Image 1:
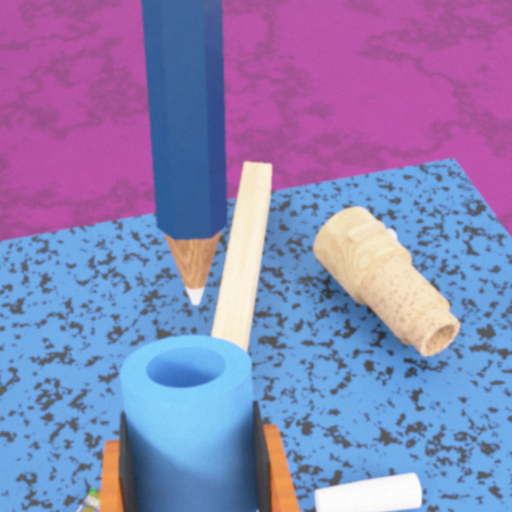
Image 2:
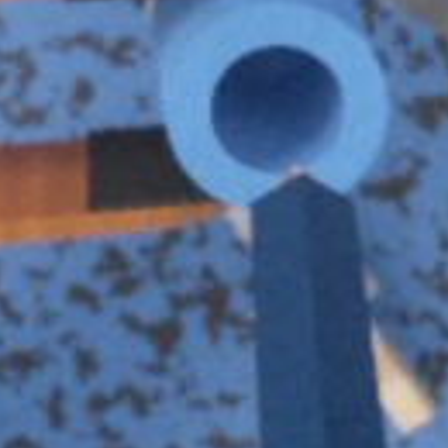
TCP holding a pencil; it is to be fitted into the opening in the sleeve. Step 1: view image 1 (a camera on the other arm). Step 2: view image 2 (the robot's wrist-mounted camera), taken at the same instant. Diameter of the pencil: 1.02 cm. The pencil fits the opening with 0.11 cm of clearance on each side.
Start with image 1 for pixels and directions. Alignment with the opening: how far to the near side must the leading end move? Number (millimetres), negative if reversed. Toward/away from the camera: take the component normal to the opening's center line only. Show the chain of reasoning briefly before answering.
Image 1: leading end at (195, 302), opening at (185, 366)
Image 2: leading end at (297, 172), opening at (277, 109)
Let g be the gap along the axis, d the offset away from image 1's camera, and s the offset to the right in image 1
s ≈ 2.3 mm
In image 1 it looks 9.4 mm out along the axis: 0.86 g + 0.51 d = 9.4
In image 2 it looks 0.3 mm across the axis (right is positive): 0.98 d - 0.19 s = 0.3
Solving: g = 10.5 mm, d = 0.8 mm
So: 0.8
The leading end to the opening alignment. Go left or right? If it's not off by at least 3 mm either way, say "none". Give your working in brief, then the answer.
Leading end at (195, 302), opening at (185, 366)
Gap along the axis ≈ 10.5 mm
Pushed straight in, it lands at (200, 363)
Its miss has a component of 14.8 px right
Scale that way ≈ 6.45 px/mm
Offset = 14.8 / 6.45 = 2.3 mm
So: none
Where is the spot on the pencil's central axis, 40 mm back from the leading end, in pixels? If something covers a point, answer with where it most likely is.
(183, 32)
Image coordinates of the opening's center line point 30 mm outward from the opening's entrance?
(169, 181)
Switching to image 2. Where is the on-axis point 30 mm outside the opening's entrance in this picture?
(309, 229)
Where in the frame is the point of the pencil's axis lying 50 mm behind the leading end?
(320, 432)
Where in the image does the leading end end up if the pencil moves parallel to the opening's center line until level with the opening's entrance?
(286, 133)
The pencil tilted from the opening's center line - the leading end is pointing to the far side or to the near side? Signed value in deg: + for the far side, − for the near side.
-1
